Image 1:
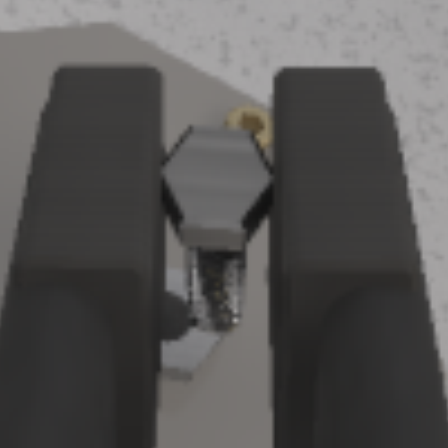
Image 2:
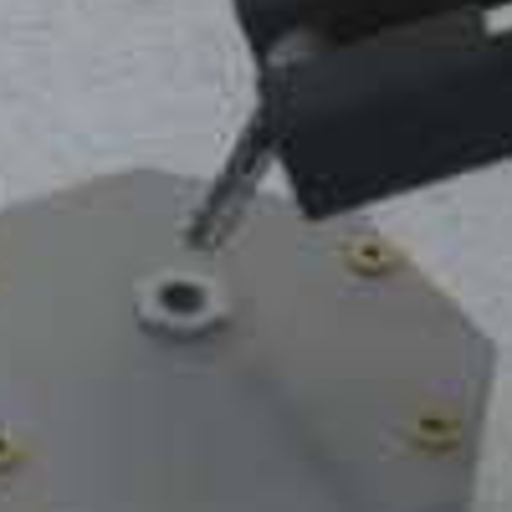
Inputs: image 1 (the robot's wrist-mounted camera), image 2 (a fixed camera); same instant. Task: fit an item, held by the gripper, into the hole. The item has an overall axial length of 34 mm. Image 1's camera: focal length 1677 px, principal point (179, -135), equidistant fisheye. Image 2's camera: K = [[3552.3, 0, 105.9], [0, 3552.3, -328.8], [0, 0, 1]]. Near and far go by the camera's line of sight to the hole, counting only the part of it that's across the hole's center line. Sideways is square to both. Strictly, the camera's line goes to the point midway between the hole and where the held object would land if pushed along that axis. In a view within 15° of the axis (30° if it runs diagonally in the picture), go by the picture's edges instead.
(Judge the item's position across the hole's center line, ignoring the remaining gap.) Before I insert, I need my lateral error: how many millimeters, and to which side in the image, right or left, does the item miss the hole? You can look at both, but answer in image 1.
4.2 mm, right

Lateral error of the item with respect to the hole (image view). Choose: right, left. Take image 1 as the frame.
Right

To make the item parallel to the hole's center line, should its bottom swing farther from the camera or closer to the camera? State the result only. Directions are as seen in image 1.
Closer

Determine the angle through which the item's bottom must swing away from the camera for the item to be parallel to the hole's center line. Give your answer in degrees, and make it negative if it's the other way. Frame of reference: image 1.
-19

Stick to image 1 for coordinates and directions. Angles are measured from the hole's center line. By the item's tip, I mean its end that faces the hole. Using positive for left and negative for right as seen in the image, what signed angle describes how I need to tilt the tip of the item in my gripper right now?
7°

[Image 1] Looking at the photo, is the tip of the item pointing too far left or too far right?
It's pointing too far right.

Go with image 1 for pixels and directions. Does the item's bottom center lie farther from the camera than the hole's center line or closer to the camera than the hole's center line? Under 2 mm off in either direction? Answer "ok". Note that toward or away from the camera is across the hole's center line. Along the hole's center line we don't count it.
ok

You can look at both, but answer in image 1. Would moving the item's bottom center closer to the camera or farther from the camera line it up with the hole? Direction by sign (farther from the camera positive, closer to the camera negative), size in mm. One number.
1.2
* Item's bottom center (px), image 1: (215, 311)
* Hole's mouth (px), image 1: (163, 315)
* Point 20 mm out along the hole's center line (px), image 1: (216, 195)
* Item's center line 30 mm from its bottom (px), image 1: (216, 195)
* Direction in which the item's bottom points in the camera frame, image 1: [0.02, 0.53, 0.85]
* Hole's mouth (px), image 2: (181, 297)
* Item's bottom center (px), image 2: (200, 237)
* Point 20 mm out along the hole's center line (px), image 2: (196, 161)
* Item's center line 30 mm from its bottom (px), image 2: (303, 74)
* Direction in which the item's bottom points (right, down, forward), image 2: [-0.37, 0.71, 0.59]
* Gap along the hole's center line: 6.0 mm
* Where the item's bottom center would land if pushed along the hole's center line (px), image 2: (196, 277)
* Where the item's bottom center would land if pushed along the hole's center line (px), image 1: (199, 344)

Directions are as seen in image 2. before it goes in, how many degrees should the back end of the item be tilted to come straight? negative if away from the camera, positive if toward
-9°

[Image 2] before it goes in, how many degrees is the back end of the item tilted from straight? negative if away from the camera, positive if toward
+9°
